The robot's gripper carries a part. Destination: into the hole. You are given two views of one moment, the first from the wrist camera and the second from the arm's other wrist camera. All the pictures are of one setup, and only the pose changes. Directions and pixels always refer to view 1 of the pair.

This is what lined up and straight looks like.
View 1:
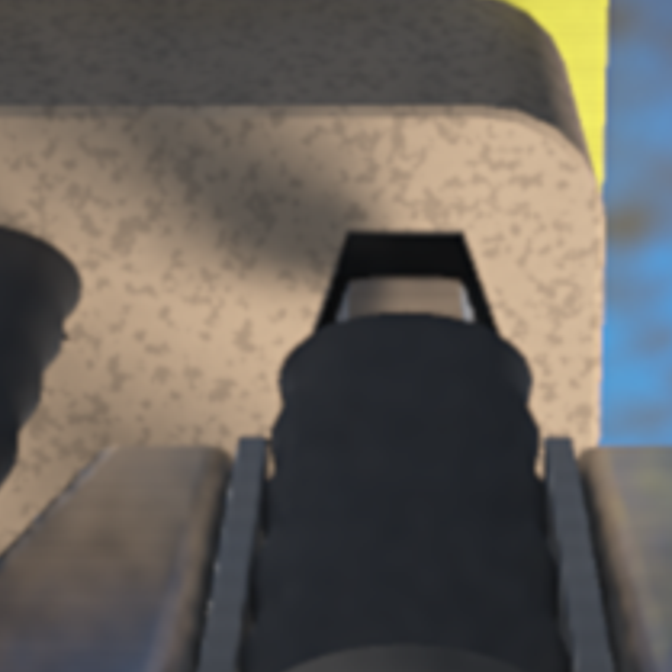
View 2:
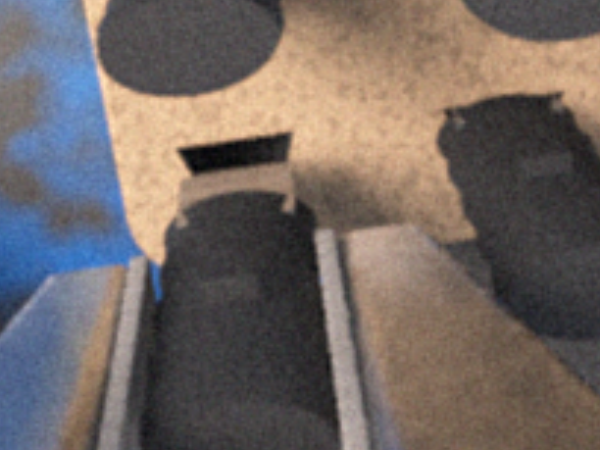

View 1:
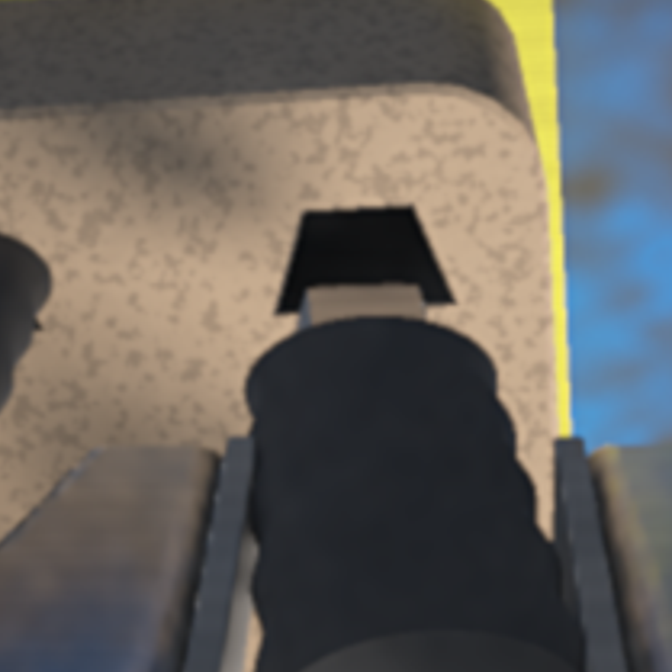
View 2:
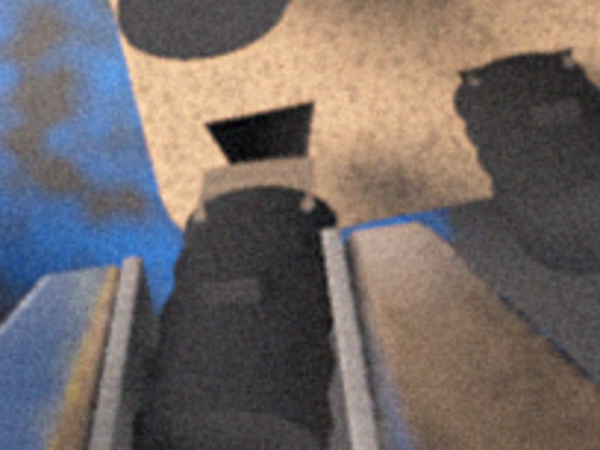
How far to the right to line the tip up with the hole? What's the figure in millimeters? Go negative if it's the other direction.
0
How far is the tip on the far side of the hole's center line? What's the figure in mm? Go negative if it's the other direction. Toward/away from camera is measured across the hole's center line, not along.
0
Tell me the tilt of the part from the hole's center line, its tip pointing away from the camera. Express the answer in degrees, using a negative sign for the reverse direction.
2.2
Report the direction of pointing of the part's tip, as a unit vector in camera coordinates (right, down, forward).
[-0.09, -0.24, 0.97]

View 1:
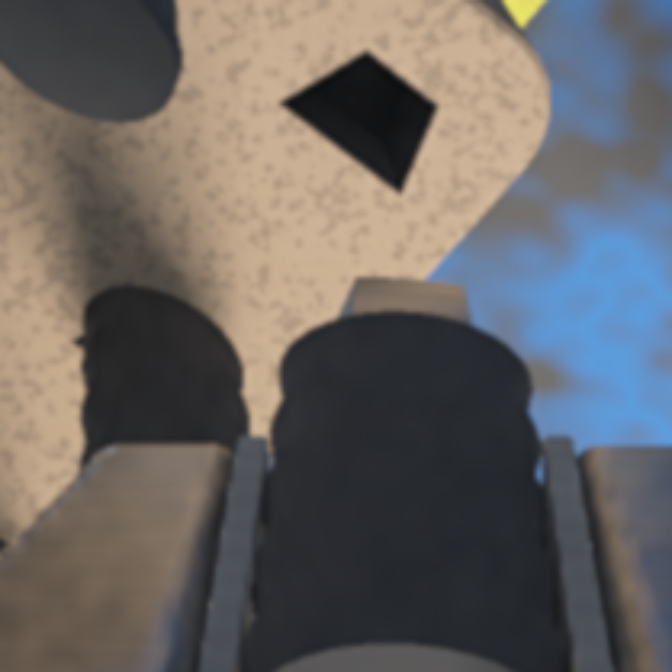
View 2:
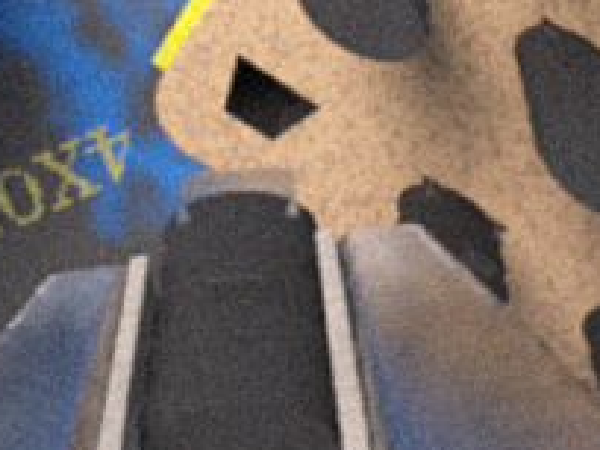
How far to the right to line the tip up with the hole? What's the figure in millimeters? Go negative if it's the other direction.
2
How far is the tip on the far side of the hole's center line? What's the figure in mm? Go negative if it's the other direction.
1
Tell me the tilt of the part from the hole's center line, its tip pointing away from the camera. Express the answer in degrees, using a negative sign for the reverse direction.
5.3
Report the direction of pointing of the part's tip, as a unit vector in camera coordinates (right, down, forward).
[0.00, -0.26, 0.97]
